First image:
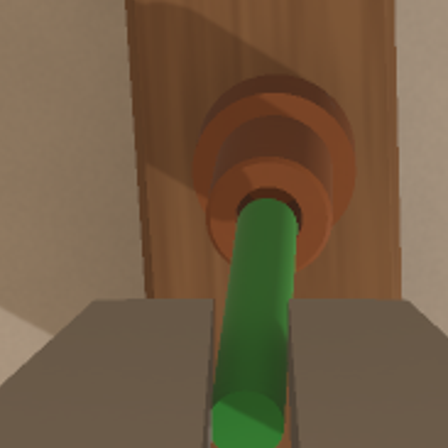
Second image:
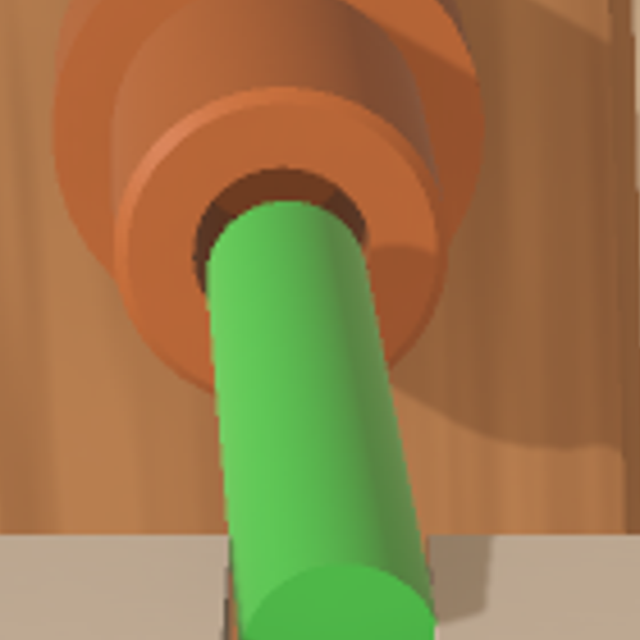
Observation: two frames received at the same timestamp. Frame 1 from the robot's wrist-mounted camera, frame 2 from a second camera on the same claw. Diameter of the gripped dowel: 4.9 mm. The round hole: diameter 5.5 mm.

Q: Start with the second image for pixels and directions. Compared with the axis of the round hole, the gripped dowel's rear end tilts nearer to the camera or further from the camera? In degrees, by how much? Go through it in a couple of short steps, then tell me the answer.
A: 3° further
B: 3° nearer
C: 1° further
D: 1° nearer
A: Tip at [286, 278]
30 mm back along its center line: [330, 581]
If it were straight, that would be at [327, 633]
The difference has a component of 51.2 px nearer to the camera
At about 37.11 px/mm, that's 51.2 / 37.11 = 1.4 mm
Its rear end leans asin(1.4 / 30) = 3° that way, so its tip points further from the camera
Final answer: B
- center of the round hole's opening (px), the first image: [268, 219]
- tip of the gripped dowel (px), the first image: [266, 226]
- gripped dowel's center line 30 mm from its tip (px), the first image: [250, 384]
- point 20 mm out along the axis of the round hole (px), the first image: [259, 303]
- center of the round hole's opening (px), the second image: [282, 253]
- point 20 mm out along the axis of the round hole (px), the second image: [306, 467]
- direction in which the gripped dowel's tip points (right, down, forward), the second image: [-0.04, -0.29, 0.96]
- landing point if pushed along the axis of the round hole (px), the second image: [284, 256]
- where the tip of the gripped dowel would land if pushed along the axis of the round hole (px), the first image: [267, 218]

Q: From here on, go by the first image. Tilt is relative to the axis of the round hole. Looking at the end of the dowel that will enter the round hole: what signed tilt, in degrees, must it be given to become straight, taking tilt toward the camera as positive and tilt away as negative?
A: -3°

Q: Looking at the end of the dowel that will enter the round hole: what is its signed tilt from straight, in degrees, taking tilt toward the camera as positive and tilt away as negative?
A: 3°
